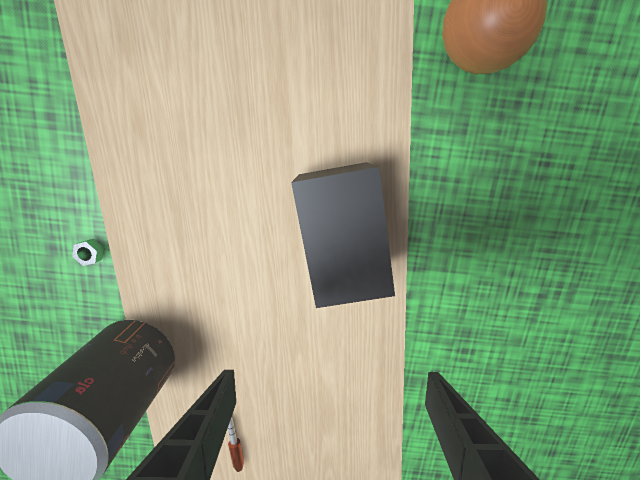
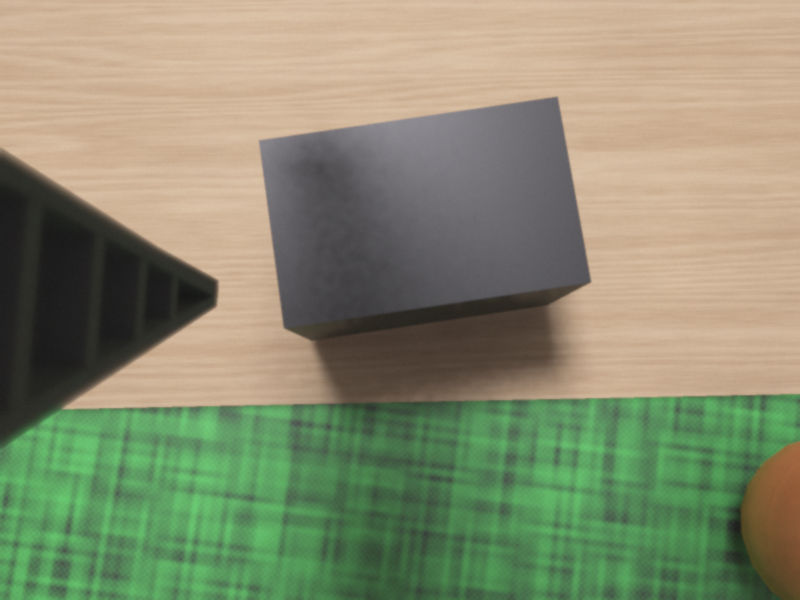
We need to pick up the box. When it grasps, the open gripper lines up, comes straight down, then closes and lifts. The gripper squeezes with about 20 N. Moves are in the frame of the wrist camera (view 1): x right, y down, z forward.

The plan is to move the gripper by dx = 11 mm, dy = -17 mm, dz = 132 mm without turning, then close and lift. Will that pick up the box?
No

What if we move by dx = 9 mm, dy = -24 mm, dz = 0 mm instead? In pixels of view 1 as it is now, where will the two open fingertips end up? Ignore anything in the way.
[255, 334] and [446, 336]
